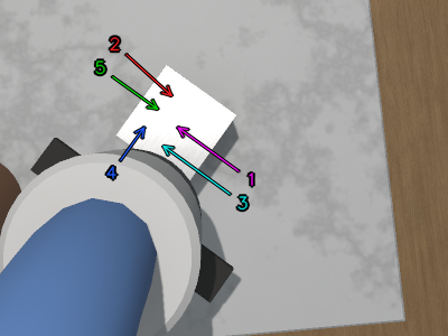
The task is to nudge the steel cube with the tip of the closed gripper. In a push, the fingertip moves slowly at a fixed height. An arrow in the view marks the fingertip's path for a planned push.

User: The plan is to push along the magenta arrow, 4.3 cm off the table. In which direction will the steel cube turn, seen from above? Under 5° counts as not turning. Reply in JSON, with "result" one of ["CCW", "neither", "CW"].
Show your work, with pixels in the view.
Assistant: The push goes from (238, 171) to (178, 127).
In the view, it goes mostly left.
The center of mass is at (178, 125).
The push's line passes through the center of mass.
Pushing left, through the center of mass, slides it with almost no turn.
Answer: {"result": "neither"}
